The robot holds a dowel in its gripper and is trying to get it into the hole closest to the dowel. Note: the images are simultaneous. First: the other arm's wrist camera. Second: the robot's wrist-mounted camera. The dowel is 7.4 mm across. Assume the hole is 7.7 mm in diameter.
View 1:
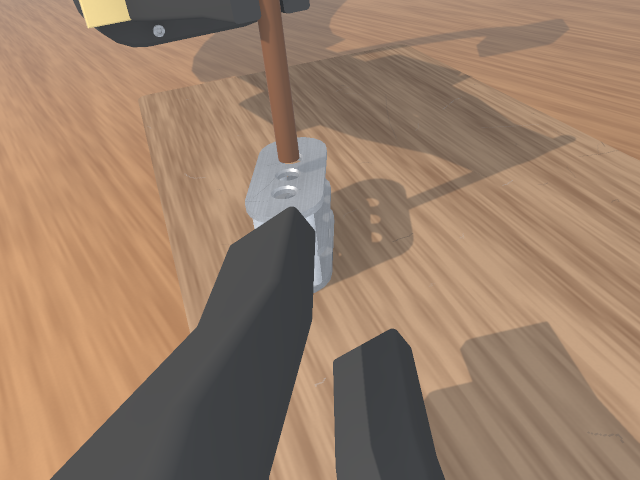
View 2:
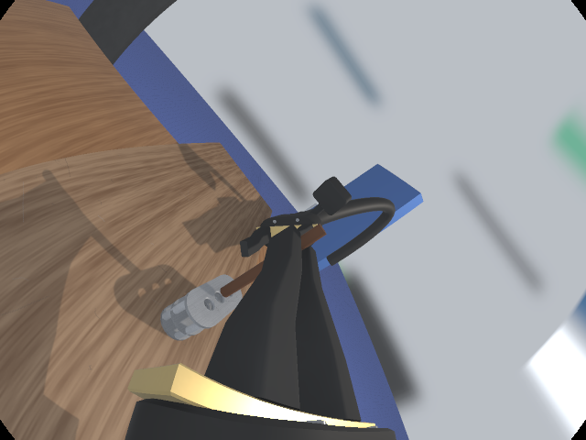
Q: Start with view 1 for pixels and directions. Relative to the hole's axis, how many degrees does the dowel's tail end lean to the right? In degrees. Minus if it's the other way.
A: 0
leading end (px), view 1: (289, 158)
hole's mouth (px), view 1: (288, 174)
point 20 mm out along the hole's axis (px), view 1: (280, 120)
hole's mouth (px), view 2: (219, 297)
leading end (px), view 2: (224, 292)
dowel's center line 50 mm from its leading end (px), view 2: (284, 254)
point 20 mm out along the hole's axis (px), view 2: (240, 284)
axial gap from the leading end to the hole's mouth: 6 mm
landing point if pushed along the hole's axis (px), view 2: (218, 296)
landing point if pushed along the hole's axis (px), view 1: (291, 173)
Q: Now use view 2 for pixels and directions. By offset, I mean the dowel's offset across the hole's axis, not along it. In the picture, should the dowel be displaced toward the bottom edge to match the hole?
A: Yes
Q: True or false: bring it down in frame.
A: True
